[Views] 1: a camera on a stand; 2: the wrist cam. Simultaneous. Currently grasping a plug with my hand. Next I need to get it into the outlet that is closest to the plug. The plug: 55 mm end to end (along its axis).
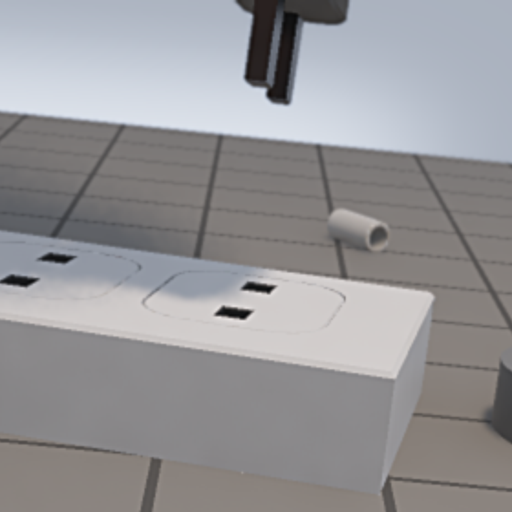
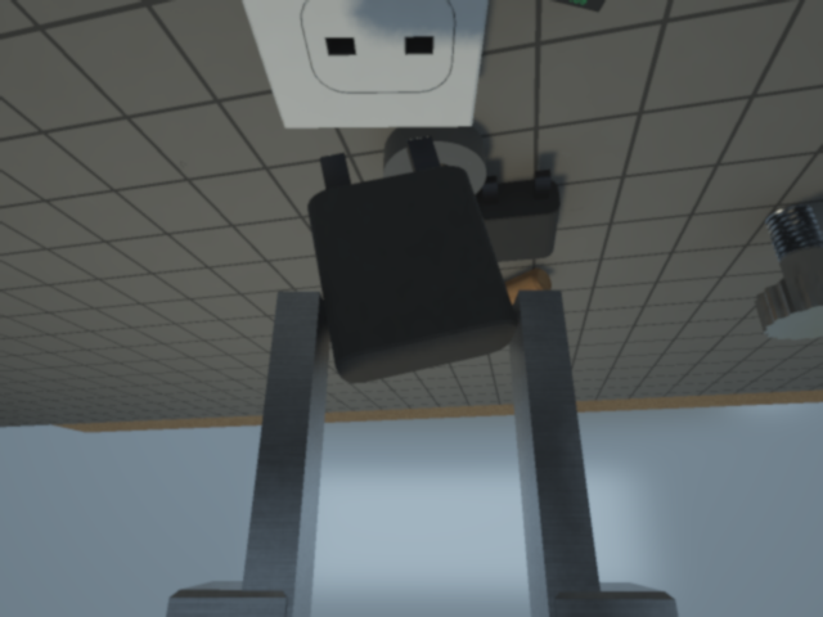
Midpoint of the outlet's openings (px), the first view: (246, 299)
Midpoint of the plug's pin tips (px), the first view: (268, 95)
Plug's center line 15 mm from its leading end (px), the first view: (280, 8)
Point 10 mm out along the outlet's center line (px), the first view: (252, 246)
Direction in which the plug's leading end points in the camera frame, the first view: [-0.15, 0.98, 0.09]
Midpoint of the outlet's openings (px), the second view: (380, 46)
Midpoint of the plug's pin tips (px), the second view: (376, 150)
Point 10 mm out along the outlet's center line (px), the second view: (379, 71)
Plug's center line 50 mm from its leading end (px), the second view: (422, 331)
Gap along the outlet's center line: 37.1 mm
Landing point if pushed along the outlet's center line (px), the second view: (380, 46)
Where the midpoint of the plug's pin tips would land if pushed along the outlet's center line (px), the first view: (247, 299)
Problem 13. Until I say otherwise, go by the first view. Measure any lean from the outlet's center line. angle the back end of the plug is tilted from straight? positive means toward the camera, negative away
-13°
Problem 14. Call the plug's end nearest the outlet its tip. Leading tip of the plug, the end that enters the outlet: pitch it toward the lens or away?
Away
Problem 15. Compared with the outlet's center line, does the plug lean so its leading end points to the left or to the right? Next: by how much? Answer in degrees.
Left, 3°
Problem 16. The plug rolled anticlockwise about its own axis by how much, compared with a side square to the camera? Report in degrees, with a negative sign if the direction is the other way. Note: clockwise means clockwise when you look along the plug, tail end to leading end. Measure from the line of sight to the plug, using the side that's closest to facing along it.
-10
